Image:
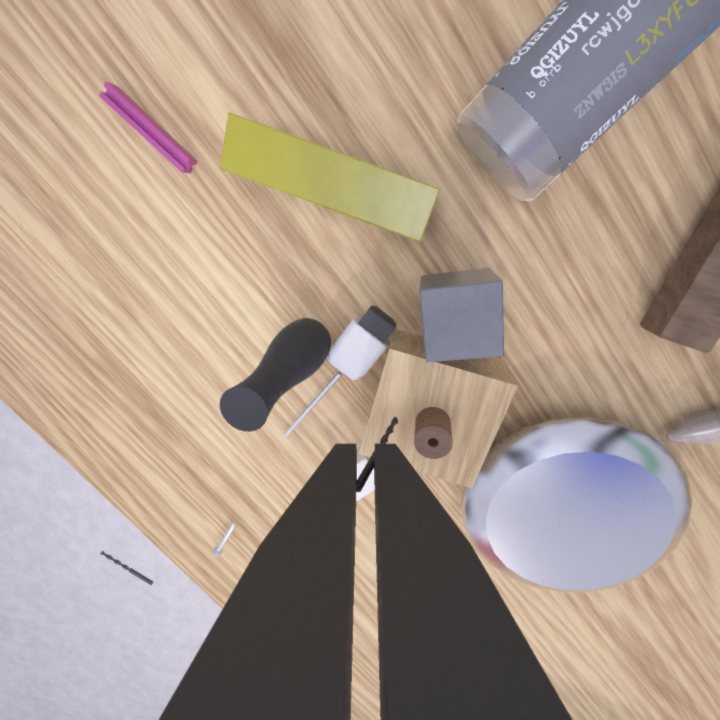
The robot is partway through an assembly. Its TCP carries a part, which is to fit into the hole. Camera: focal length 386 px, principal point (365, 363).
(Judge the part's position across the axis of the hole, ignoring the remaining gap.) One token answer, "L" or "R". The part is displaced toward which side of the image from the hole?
L

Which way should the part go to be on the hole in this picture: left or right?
right

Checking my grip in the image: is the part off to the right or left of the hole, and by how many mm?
Left, 18 mm

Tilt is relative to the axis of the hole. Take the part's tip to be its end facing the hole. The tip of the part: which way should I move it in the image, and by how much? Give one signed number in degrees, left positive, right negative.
10.7°

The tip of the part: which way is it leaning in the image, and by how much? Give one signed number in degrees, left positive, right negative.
-10.7°

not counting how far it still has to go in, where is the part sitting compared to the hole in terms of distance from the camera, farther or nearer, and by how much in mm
nearer, 13 mm
